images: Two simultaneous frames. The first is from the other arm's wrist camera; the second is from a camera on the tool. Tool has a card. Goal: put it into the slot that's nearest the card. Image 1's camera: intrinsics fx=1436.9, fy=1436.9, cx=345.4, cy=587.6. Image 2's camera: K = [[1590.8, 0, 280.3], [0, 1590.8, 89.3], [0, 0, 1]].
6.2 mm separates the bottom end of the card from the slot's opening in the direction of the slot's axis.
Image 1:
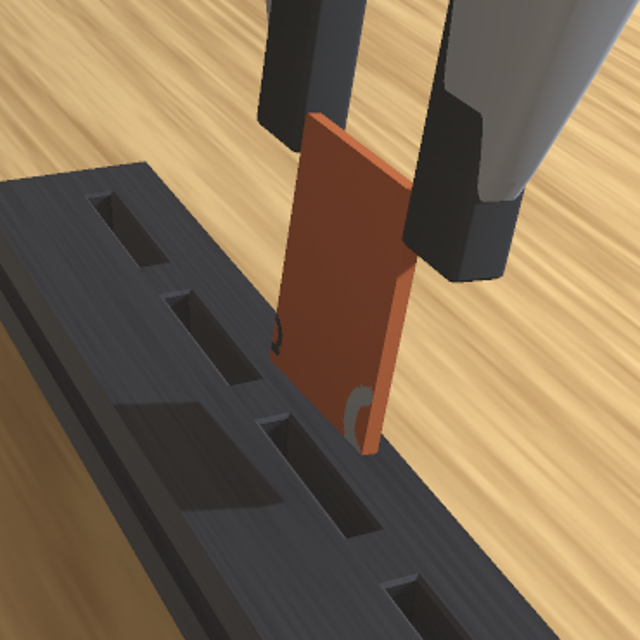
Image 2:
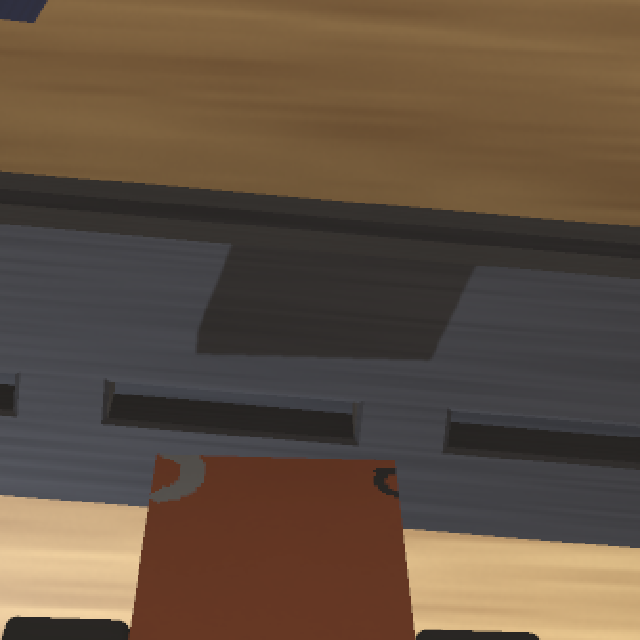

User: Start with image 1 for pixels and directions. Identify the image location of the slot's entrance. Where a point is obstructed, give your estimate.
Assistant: [315, 471]
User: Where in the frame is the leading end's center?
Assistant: [320, 405]
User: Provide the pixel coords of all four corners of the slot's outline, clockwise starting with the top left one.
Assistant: [259, 421], [288, 414], [378, 527], [346, 535]
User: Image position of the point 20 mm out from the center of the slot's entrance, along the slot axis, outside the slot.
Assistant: [322, 327]
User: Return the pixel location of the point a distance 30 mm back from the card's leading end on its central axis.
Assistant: [362, 169]
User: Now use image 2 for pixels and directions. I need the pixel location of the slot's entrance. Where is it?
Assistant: [232, 412]
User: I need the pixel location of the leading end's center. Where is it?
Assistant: [275, 465]
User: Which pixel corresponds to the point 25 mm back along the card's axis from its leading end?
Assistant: [272, 625]
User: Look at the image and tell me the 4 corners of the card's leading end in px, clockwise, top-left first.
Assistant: [156, 452], [395, 459], [394, 477], [156, 470]
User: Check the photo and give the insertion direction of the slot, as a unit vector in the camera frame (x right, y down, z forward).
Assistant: [0.00, -0.20, 0.98]
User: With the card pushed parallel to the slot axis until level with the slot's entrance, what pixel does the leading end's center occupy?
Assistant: [275, 439]
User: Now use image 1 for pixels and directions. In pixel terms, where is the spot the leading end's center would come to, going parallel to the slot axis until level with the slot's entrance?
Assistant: [318, 447]
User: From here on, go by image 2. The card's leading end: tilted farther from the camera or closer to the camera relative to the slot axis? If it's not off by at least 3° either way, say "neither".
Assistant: Closer
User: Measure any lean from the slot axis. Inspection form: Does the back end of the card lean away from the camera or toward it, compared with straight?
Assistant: The back end leans 7° away from the camera.
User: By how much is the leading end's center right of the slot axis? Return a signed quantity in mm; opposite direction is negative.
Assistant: 4.7
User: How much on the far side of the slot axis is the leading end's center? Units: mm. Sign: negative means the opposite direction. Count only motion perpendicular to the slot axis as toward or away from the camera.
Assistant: 2.8
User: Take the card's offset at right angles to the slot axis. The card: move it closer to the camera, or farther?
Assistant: Closer
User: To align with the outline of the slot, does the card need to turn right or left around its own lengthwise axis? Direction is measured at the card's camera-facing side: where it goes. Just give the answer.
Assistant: Right
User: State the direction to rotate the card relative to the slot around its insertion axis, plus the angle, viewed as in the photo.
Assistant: clockwise, 3°
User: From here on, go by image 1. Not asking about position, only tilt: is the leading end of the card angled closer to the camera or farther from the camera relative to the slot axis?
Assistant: Closer
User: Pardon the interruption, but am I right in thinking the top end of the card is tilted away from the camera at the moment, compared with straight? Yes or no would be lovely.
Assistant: Yes
